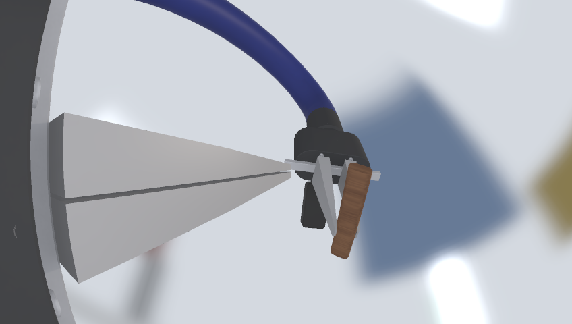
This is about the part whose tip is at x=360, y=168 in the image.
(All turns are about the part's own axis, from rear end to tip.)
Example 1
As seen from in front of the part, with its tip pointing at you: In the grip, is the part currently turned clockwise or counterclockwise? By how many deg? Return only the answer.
28 degrees clockwise
